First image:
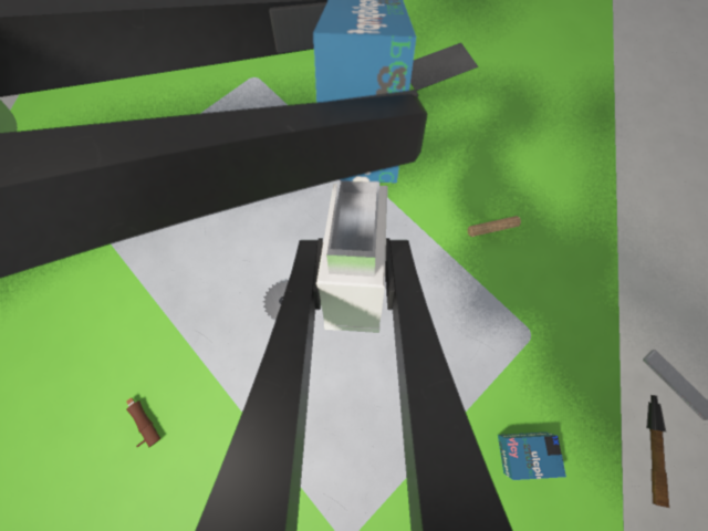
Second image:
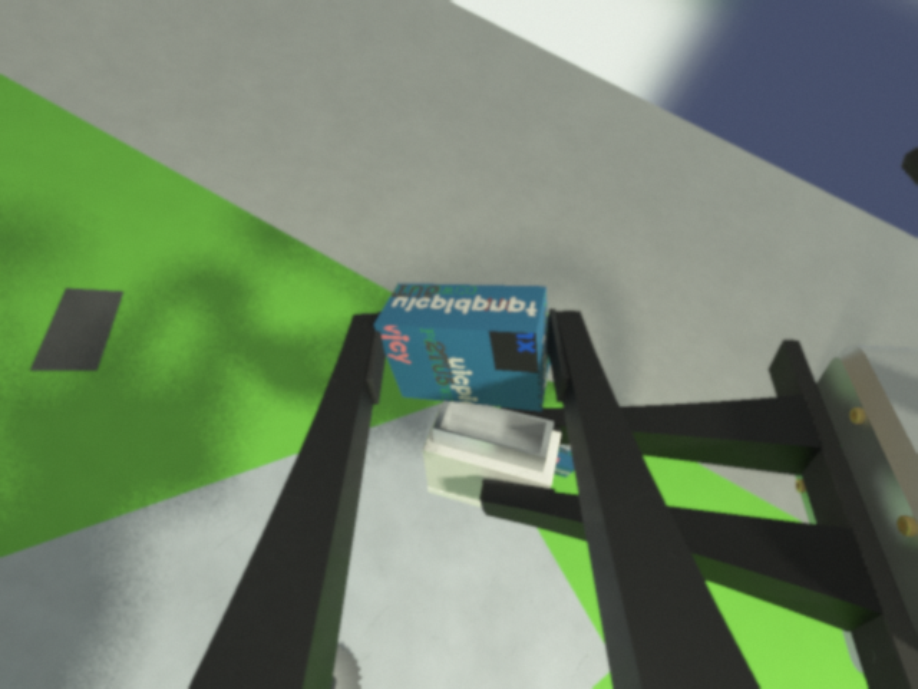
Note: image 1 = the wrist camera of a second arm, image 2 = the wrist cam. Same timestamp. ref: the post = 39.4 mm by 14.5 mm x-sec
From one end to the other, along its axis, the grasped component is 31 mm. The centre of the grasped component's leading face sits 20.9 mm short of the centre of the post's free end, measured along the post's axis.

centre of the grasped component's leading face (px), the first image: (360, 140)
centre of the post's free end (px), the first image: (355, 208)
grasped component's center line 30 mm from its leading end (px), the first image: (365, 14)
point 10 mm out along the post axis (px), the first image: (355, 184)
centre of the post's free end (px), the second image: (493, 424)
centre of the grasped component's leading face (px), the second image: (476, 381)
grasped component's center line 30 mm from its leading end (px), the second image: (460, 307)
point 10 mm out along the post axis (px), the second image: (494, 408)
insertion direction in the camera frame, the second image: [0.02, 0.68, 0.74]
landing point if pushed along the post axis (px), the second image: (475, 418)
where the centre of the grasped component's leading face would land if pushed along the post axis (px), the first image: (360, 194)
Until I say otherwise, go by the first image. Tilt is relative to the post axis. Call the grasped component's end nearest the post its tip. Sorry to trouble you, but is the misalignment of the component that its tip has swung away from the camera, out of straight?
No
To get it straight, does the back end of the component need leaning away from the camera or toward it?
Toward the camera
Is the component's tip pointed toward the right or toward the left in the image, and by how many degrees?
Toward the left, 2°
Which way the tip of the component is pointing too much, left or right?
It points too much to the left.
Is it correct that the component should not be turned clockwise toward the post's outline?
No
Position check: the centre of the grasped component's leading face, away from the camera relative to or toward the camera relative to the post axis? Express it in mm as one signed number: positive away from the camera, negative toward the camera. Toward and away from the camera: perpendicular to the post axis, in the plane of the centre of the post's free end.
6.5
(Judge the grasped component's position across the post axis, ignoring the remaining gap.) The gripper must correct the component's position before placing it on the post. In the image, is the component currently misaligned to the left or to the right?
To the right
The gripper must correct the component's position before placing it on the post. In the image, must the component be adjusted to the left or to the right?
To the left
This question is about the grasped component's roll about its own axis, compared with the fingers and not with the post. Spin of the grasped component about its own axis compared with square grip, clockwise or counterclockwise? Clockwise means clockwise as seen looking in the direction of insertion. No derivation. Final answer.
clockwise
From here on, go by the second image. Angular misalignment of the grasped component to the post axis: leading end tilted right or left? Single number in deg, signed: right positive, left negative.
9
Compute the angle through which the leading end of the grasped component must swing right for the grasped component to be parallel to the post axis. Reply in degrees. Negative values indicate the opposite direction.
-9
